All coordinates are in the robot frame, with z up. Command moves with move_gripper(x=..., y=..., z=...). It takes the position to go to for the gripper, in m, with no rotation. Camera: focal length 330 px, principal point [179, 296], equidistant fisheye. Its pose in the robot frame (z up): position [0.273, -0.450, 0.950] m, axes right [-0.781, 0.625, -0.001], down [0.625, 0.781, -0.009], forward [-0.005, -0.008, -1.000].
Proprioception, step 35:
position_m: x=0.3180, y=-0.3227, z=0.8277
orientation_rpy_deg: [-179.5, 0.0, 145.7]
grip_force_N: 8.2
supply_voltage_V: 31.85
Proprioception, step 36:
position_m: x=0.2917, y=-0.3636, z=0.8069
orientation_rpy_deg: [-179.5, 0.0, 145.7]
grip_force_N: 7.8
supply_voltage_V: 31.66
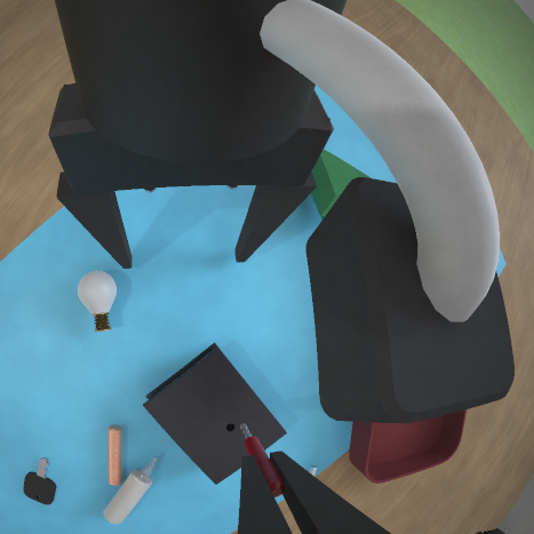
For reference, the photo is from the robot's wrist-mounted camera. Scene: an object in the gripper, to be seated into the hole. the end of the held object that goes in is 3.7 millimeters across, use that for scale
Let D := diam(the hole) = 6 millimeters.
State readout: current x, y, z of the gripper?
x=0.2917, y=-0.3636, z=0.8069
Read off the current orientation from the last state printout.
[-179.5, 0.0, 145.7]
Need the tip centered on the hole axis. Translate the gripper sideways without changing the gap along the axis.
move_gripper(x=0.3002, y=-0.3623, z=0.8069)
